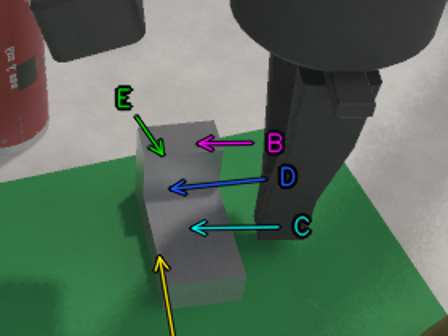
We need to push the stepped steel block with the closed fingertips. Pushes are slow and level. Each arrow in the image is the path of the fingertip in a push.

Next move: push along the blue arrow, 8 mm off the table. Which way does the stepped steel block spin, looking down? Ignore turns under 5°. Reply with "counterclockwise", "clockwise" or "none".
counterclockwise
